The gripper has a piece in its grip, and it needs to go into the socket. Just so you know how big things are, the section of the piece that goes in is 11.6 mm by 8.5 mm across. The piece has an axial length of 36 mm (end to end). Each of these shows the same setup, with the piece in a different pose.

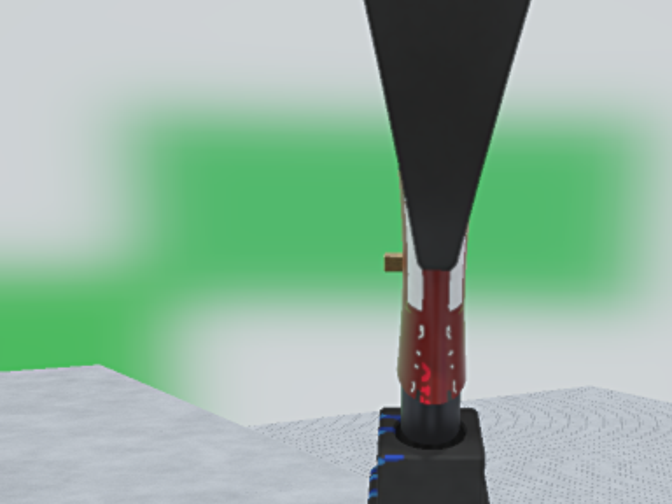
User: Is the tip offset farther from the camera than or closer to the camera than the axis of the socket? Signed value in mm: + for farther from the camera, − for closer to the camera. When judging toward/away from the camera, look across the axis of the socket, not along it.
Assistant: 0
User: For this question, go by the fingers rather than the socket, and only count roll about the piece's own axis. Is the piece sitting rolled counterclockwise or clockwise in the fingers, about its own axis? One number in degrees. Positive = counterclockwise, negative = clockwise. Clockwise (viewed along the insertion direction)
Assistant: 0
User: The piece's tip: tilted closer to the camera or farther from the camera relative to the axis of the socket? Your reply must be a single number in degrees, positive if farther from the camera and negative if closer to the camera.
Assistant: 0

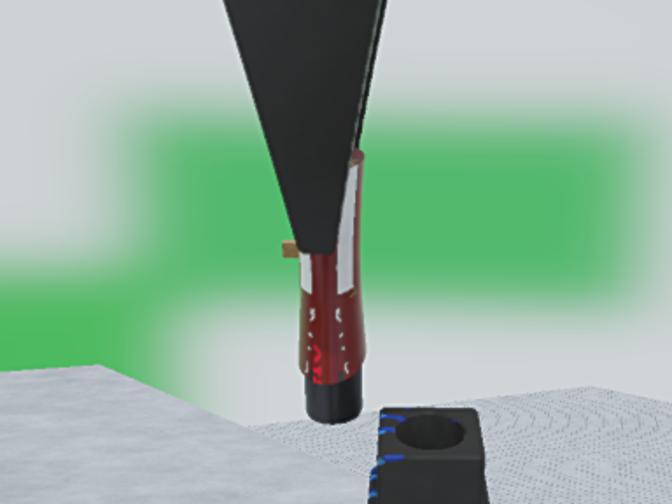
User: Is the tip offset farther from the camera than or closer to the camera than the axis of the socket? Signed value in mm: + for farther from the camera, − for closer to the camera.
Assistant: 7
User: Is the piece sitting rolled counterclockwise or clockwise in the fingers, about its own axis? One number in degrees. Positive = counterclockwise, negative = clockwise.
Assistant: 0
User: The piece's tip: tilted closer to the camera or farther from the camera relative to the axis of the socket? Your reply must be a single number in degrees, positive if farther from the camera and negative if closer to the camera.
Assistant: 0

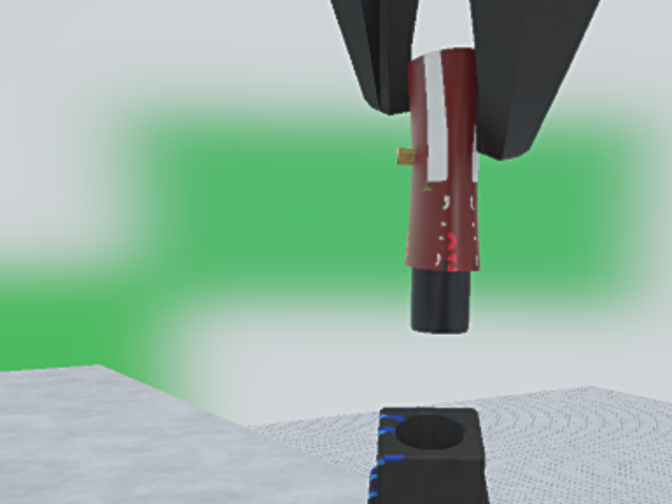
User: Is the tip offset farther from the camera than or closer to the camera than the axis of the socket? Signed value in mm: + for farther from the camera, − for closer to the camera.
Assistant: 9
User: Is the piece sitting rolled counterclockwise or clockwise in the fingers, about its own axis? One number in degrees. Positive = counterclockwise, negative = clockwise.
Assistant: -28
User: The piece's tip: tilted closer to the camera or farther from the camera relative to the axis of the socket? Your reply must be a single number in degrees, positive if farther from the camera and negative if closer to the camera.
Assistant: -12

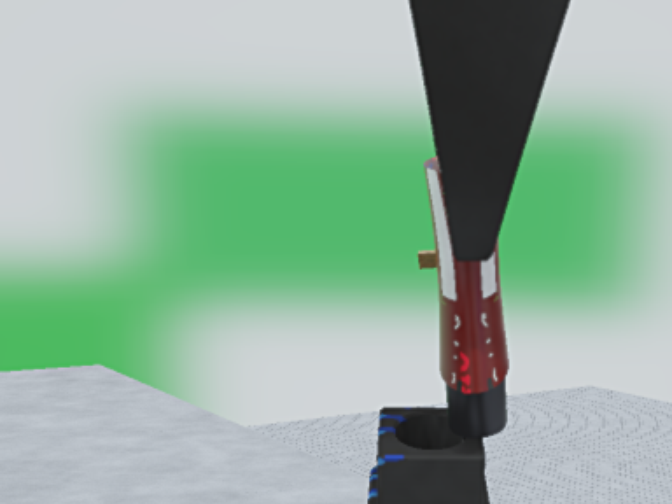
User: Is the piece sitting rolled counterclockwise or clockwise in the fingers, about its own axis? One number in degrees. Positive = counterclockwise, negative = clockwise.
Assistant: -3
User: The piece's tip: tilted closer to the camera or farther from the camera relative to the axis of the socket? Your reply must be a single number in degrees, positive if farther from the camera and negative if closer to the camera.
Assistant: -3

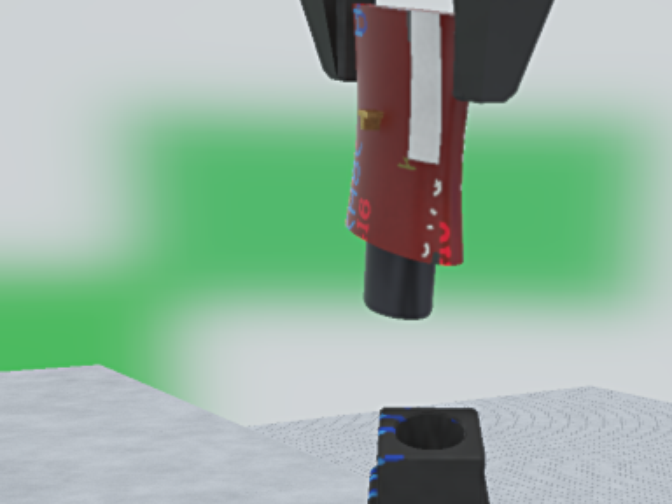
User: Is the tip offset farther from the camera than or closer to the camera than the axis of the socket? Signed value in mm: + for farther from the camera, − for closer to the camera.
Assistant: 0
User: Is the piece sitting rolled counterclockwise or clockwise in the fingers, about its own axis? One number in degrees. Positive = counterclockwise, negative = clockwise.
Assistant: -1
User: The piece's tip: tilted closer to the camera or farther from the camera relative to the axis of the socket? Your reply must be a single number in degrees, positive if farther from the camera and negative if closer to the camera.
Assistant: 0
